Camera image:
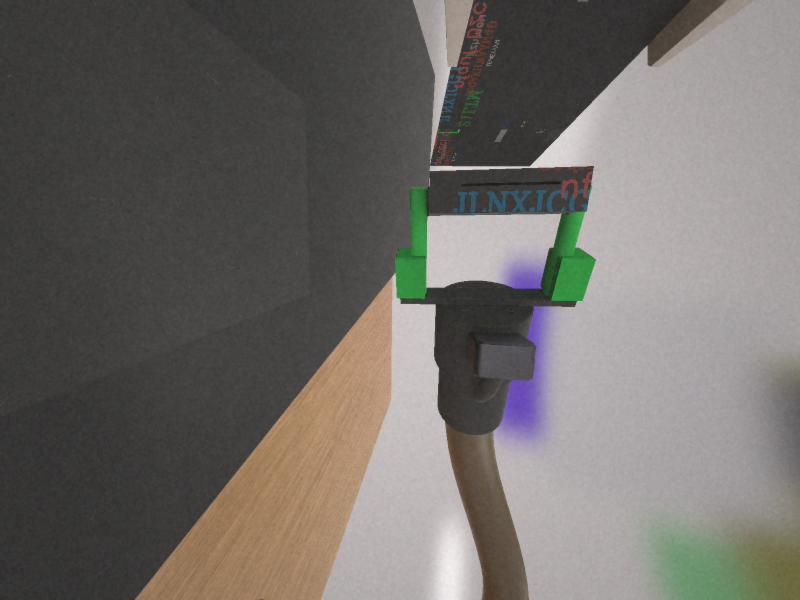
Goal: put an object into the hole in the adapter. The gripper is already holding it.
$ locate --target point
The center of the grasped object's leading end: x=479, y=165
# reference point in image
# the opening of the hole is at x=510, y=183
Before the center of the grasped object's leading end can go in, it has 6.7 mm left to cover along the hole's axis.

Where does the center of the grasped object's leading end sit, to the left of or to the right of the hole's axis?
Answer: left
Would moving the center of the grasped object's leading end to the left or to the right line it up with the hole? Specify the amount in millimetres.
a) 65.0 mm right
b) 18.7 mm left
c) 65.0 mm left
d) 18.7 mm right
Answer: d
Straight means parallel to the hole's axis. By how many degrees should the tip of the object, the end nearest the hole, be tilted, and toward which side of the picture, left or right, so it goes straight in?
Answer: 5° to the right
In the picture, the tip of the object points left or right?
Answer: left
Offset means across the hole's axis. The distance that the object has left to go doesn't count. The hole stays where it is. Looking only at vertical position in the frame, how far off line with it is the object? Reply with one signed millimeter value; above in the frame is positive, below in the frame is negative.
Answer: +8.4 mm
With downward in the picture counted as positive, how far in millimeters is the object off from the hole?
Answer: -8.4 mm
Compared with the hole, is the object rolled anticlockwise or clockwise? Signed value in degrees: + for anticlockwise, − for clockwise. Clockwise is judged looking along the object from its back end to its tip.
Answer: 0
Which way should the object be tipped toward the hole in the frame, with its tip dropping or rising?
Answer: rising
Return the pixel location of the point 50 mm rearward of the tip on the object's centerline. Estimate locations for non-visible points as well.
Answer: x=519, y=98
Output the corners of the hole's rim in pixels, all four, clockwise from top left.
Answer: x=463, y=183, x=559, y=181, x=558, y=183, x=463, y=186
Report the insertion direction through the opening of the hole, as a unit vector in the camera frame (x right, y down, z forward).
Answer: [0.10, -0.26, 0.96]
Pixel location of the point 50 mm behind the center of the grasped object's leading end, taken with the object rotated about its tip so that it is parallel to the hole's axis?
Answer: x=504, y=137
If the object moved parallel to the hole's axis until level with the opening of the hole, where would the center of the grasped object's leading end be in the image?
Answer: x=477, y=168
